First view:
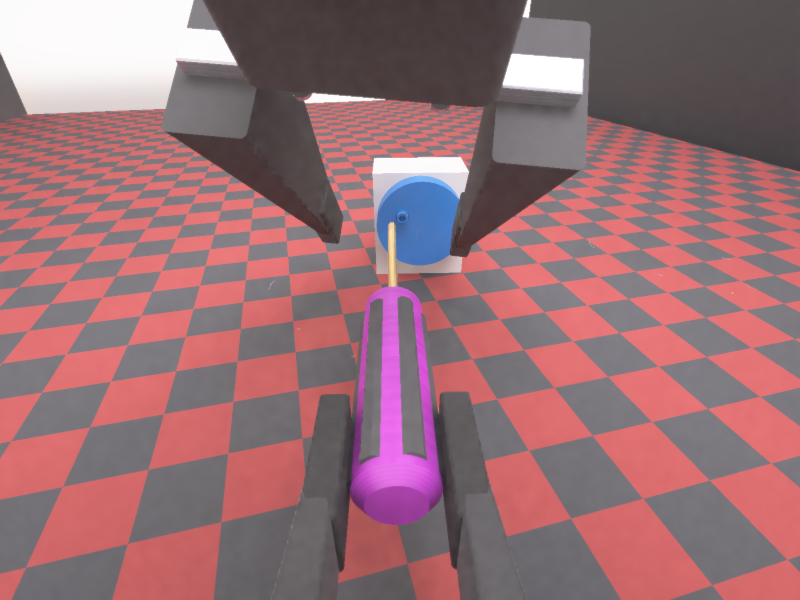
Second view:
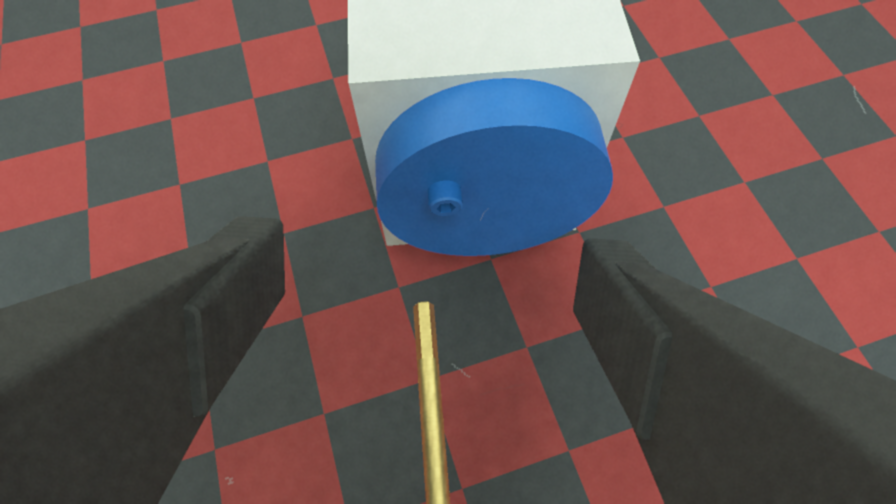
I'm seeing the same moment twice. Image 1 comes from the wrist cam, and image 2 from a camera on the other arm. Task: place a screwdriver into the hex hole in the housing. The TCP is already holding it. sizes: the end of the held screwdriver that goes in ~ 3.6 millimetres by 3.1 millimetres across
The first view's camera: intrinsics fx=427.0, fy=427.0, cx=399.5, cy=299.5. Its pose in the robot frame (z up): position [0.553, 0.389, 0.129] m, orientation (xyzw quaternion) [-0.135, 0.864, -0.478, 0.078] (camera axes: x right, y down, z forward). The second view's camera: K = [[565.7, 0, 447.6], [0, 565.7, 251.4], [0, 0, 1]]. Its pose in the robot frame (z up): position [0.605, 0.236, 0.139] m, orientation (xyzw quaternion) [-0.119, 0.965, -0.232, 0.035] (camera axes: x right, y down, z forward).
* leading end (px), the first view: (391, 225)
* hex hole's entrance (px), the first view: (402, 218)
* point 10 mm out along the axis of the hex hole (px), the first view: (402, 225)
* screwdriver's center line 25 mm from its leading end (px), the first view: (392, 246)
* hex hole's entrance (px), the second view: (446, 208)
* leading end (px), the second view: (423, 304)
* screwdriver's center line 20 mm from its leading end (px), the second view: (432, 422)
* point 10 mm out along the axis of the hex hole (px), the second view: (450, 252)
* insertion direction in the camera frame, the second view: [-0.09, -0.89, 0.46]
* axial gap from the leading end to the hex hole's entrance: 22.4 mm
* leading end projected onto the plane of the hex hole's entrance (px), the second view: (415, 196)
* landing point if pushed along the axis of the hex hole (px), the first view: (391, 209)
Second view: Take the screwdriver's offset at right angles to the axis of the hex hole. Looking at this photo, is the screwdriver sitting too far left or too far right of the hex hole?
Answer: It's sitting too far left.
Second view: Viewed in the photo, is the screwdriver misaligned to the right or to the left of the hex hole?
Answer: Left
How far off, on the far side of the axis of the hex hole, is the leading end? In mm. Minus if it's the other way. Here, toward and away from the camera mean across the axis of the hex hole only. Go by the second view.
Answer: -5.2
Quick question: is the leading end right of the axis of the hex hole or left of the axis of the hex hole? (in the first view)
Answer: left
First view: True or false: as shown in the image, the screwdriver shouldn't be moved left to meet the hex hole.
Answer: True
